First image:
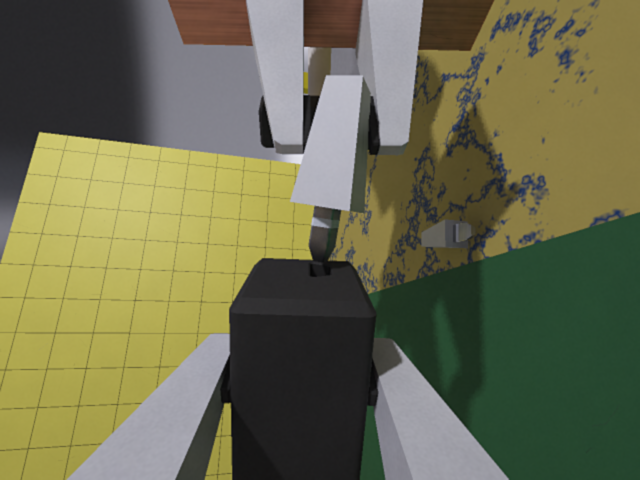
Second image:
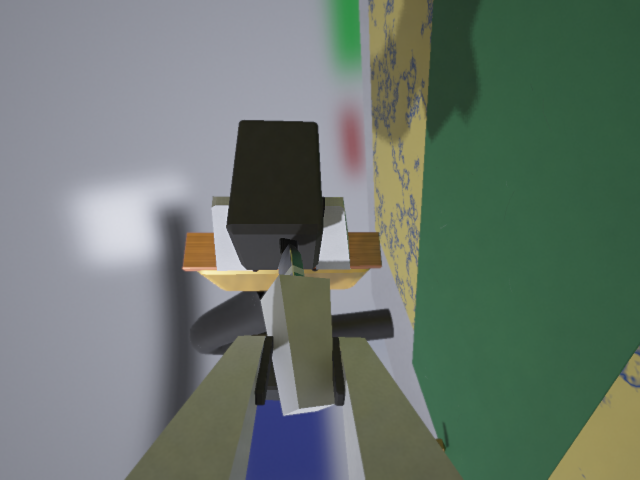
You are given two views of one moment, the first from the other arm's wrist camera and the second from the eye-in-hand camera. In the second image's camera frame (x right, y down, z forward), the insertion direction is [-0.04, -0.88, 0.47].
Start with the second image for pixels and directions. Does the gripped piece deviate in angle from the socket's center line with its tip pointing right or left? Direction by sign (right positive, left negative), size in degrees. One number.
-6

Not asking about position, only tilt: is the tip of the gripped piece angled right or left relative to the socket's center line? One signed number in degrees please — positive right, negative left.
-6
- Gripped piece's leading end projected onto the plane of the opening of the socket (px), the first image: (320, 267)
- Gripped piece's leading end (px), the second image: (289, 249)
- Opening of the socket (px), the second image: (289, 246)
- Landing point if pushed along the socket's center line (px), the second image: (289, 244)
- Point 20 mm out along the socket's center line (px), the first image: (324, 194)

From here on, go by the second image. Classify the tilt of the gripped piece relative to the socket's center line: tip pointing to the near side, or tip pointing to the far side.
Far side

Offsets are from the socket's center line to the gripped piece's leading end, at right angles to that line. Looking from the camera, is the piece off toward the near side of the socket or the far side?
Near side

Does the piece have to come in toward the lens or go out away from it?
out

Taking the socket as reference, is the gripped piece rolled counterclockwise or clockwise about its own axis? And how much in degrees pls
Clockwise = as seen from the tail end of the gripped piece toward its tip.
Clockwise, 23 deg

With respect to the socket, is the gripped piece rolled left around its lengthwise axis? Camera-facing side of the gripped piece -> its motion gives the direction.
No
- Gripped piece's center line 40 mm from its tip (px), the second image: (305, 380)
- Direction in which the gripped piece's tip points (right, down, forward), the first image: [-0.16, 0.98, 0.11]
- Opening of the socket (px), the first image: (320, 269)
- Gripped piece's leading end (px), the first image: (321, 260)
